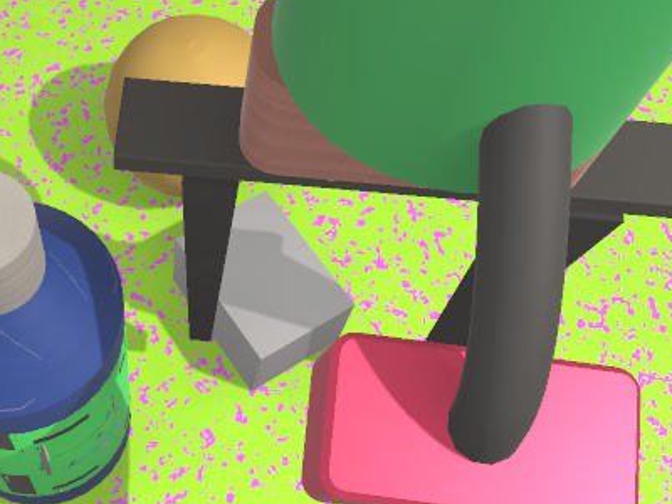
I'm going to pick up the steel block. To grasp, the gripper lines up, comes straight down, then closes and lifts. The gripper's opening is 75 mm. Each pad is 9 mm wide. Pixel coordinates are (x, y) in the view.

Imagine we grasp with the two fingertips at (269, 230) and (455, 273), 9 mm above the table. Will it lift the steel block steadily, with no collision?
No.
